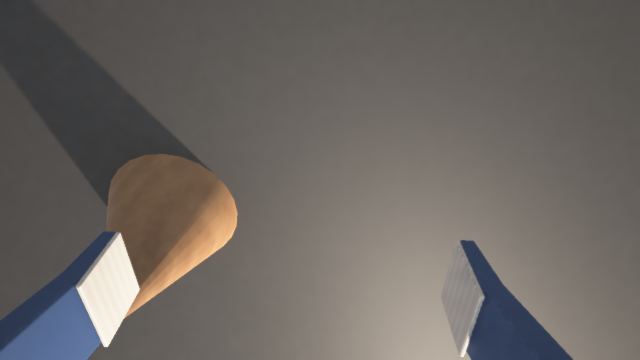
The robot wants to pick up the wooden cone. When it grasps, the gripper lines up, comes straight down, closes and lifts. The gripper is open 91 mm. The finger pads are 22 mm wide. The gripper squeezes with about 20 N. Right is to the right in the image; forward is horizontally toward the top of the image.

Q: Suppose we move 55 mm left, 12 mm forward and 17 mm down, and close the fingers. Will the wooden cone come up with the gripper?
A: No
